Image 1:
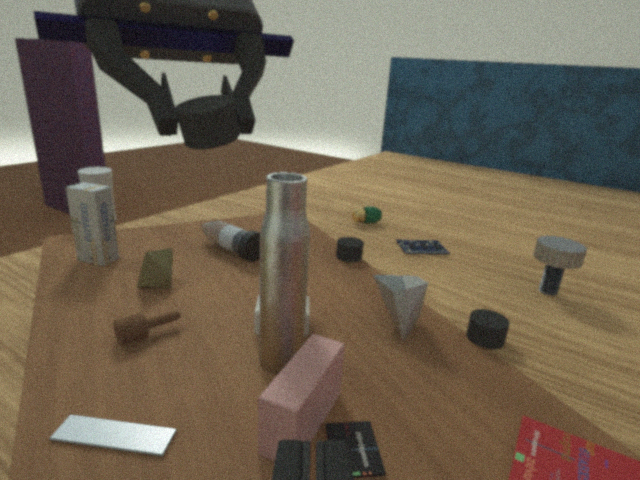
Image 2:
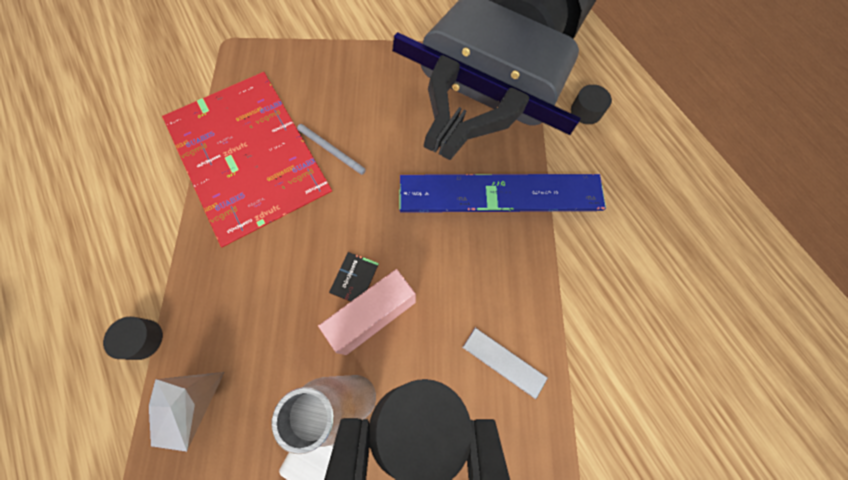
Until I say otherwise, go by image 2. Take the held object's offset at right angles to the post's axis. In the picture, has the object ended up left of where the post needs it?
No

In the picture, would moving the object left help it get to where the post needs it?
Yes

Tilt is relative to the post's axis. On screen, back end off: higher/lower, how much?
Higher, 7°

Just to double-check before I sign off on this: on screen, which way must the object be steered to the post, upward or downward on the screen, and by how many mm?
Upward, 0.7 mm

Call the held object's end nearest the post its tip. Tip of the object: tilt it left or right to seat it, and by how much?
Right by 14°

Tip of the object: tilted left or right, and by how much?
Left by 14°

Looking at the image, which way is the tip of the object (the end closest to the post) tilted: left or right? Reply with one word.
left
